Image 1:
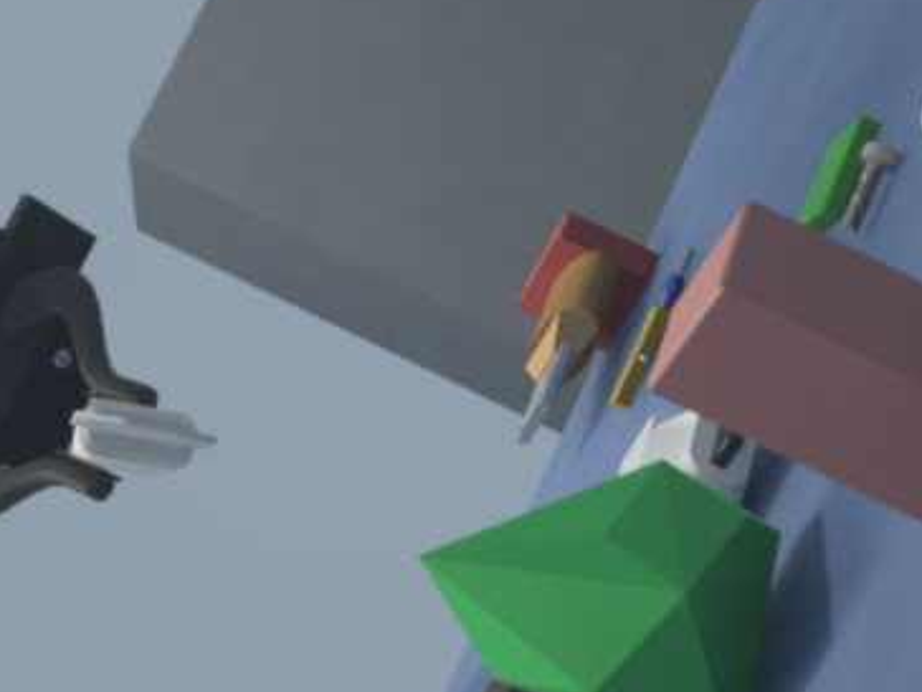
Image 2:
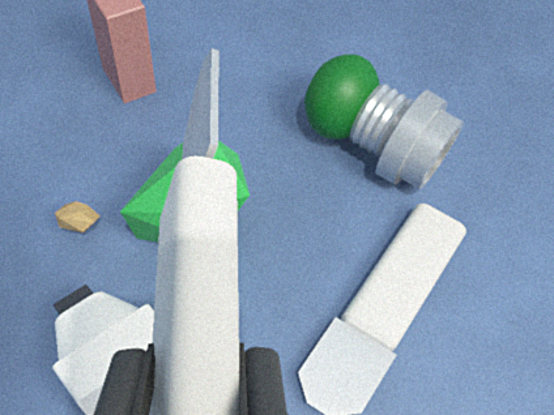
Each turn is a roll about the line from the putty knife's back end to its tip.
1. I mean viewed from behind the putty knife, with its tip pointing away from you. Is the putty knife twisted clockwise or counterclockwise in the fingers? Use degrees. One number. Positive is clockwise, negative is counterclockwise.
+16
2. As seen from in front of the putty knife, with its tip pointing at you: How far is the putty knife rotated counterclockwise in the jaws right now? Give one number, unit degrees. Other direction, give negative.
+16
